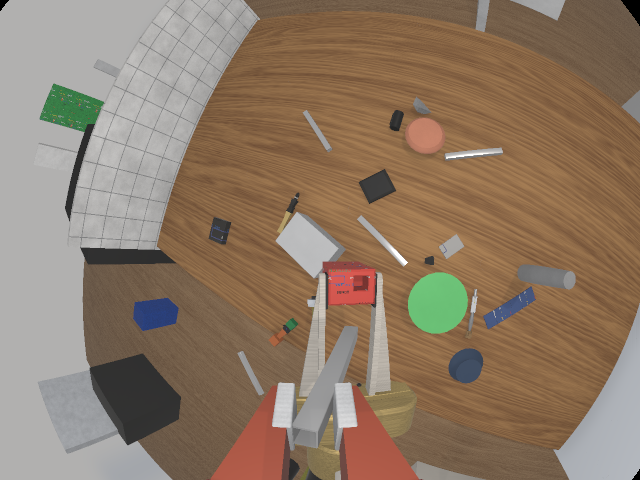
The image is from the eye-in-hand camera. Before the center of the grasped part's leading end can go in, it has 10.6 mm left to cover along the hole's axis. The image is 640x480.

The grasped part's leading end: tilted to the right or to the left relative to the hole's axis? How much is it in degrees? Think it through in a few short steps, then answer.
Leading end at (350, 332)
50 mm back along its center line: (337, 365)
If it were straight, that would be at (367, 364)
The difference has a component of 28.6 px to the left
At about 1.79 px/mm, that's 28.6 / 1.79 = 16.0 mm
Its tail end leans asin(16.0 / 50) = 19° that way, so its leading end points to the right
Answer: 19 deg right

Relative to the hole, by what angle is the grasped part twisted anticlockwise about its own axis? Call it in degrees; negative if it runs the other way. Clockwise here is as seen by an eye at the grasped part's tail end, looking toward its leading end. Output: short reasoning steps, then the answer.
Across its leading end, its midline runs from (344, 331) to (357, 332)
Matched to the hole, that would run from (344, 331) to (357, 332)
So it's rolled about 0°
Answer: 0

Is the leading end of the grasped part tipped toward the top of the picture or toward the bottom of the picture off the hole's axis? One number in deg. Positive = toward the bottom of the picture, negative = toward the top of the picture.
-1

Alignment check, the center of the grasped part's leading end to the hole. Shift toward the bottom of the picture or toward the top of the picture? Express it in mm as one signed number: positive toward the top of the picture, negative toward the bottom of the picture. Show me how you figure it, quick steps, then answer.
Leading end at (350, 332), hole at (361, 283)
Gap along the axis ≈ 10.6 mm
Pushed straight in, it lands at (348, 327)
Its miss has a component of 43.6 px toward the bottom of the picture
Scale that way ≈ 1.25 px/mm
Offset = 43.6 / 1.25 = 34.9 mm
Answer: 34.9
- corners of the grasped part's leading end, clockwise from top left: (344, 325), (357, 326), (357, 338), (344, 337)
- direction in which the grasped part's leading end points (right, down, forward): [0.28, -0.04, 0.96]
